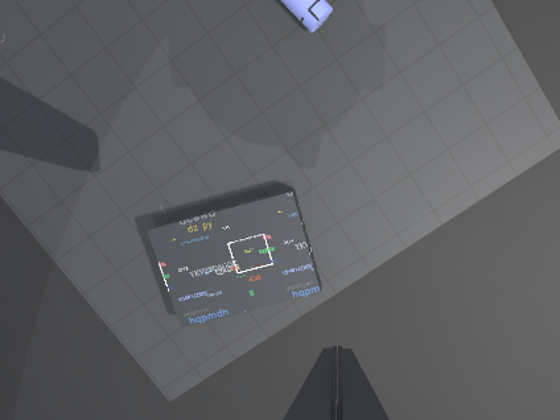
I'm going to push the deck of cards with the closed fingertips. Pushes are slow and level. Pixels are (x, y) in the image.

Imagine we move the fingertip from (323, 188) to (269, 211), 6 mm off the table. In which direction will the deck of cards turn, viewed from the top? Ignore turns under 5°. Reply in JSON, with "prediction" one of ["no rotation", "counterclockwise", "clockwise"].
{"prediction": "counterclockwise"}
